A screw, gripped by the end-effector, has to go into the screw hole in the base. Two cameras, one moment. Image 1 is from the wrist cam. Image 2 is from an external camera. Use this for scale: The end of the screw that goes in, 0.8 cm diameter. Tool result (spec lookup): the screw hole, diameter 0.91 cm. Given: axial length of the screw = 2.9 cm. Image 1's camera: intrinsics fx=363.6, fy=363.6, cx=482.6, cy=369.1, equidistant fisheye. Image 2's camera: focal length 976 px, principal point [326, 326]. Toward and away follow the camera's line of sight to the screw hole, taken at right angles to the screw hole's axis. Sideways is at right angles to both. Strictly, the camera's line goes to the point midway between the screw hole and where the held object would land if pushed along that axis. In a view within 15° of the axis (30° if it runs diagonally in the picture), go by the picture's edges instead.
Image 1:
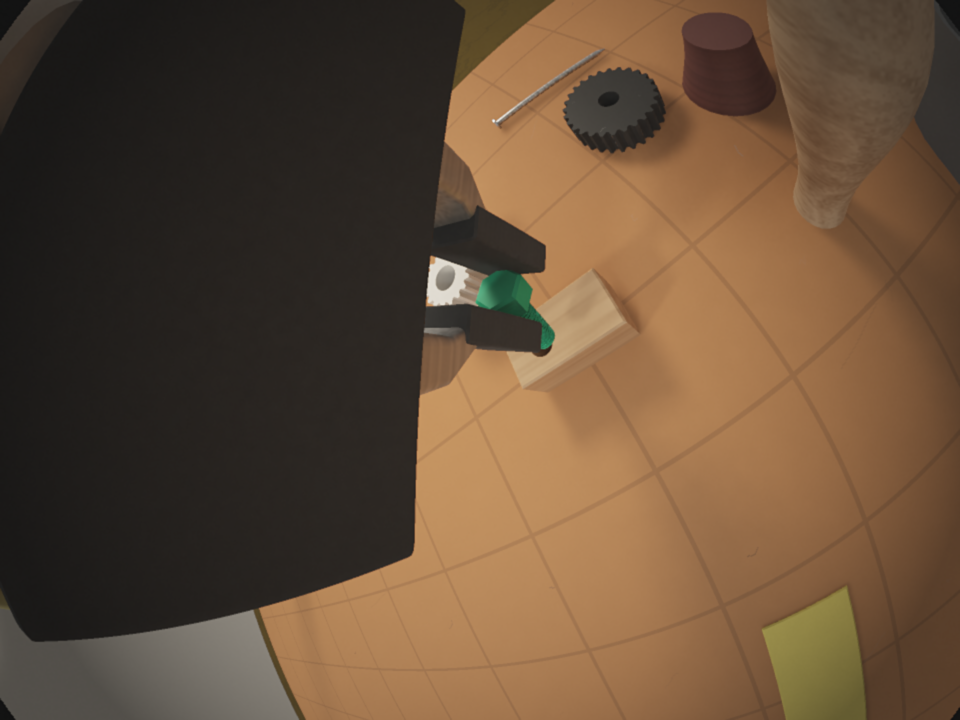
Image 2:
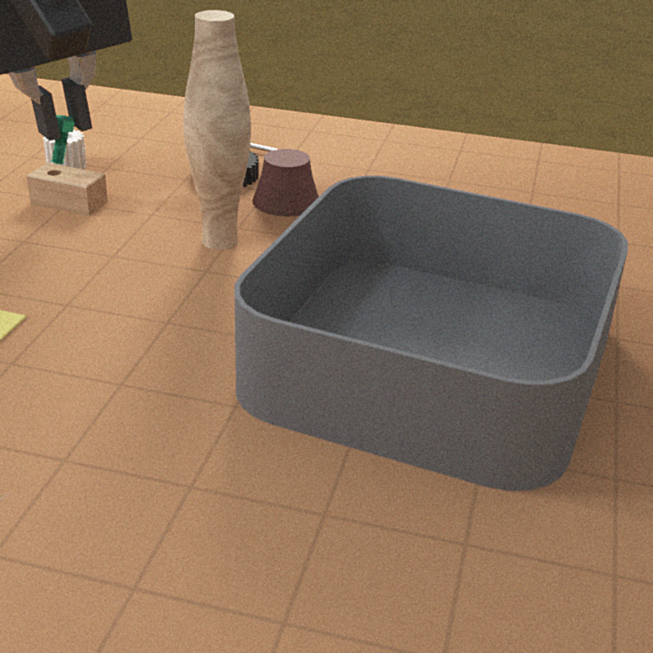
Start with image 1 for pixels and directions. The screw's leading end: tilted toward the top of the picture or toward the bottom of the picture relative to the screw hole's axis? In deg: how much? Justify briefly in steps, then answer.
Leading end at [544, 338]
20 mm back along its center line: [513, 305]
If it were straight, that would be at [509, 324]
The difference has a component of 19.8 px toward the top of the picture
At about 3.68 px/mm, that's 19.8 / 3.68 = 5.4 mm
Its rear end leans asin(5.4 / 20) = 16° that way, so its leading end points toward the bottom of the picture
Answer: down, 16°
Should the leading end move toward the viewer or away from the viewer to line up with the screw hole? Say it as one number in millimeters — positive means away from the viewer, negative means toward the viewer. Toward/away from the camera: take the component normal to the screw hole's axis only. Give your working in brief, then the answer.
Image 1: leading end at [544, 338], screw hole at [540, 344]
Image 2: leading end at [57, 162], screw hole at [54, 172]
Let g be the gap along the axis, d the offset away from image 1's camera, and s the offset downward in image 1
s ≈ -2.2 mm
In image 1 it looks -0.4 mm out along the axis: 0.51 g + 0.86 d + 0.01 s = -0.4
In image 2 it looks 6.2 mm out along the axis: 0.92 g + 0.4 d - 0.03 s = 6.2
Solving: g = 9.2 mm, d = -5.9 mm
Answer: 5.9
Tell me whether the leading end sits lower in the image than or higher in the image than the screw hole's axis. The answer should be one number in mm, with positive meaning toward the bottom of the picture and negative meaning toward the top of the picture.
-2.2
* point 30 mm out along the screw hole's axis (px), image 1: [488, 325]
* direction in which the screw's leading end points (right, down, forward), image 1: [0.55, 0.38, 0.74]
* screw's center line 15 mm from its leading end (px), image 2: [61, 139]
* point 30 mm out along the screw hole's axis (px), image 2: [48, 127]
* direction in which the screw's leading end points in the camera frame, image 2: [-0.26, 0.89, 0.38]
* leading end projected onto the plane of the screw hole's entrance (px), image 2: [59, 176]
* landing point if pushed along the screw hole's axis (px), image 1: [557, 343]
